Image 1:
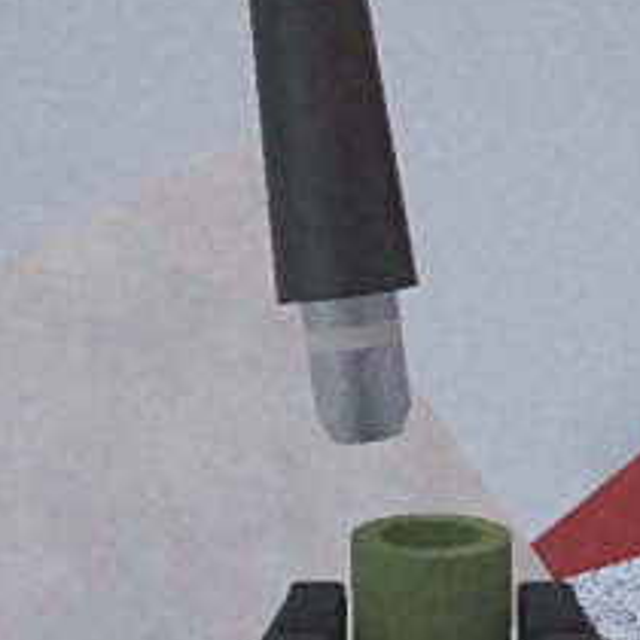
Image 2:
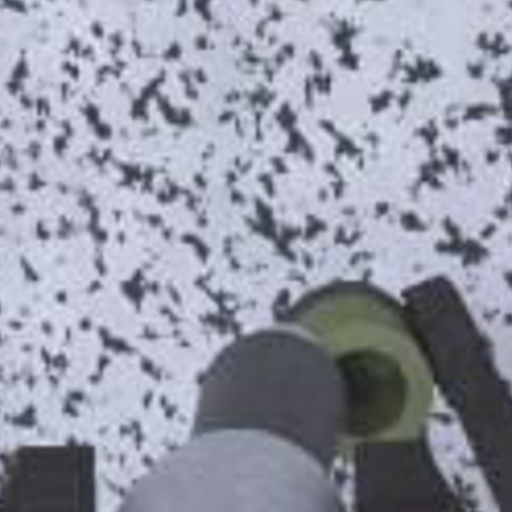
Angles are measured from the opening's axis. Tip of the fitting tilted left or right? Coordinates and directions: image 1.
Right
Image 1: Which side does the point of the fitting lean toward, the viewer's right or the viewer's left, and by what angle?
The viewer's right, 7°
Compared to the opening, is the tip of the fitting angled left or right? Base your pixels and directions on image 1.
Right.
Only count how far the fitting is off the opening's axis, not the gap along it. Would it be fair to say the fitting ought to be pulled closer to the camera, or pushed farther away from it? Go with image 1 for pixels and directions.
pulled
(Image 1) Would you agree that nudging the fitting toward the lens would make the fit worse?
No
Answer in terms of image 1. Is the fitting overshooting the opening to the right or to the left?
left
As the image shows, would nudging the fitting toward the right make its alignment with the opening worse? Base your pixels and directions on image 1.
No
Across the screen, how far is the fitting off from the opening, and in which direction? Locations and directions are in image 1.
8.6 mm to the left
